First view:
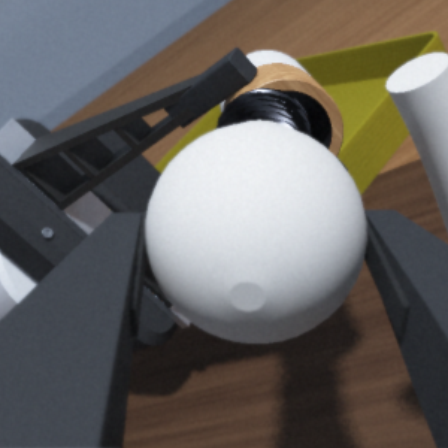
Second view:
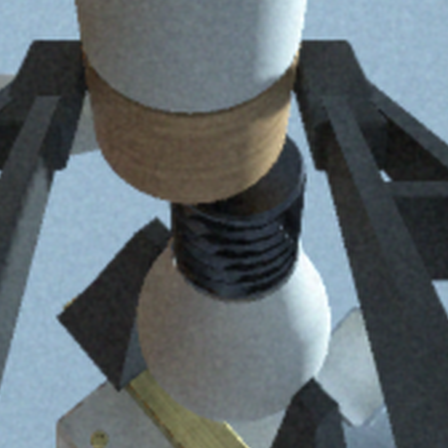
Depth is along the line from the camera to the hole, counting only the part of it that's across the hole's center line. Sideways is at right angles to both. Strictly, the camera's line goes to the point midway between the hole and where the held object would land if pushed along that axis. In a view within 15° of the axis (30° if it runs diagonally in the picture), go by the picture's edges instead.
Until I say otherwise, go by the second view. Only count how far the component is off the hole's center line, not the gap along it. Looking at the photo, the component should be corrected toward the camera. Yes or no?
No
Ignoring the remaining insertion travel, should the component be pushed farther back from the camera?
Yes.
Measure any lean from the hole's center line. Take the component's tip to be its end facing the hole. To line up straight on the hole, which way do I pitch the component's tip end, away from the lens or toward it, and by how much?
Toward the lens, 10°
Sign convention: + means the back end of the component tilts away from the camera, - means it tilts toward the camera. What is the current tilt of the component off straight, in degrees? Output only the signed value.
-10
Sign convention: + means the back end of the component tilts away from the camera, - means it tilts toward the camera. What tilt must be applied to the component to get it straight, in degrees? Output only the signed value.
+10
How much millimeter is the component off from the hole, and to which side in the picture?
8.8 mm to the right
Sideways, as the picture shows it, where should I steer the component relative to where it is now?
Further left
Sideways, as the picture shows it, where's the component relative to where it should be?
Too far right
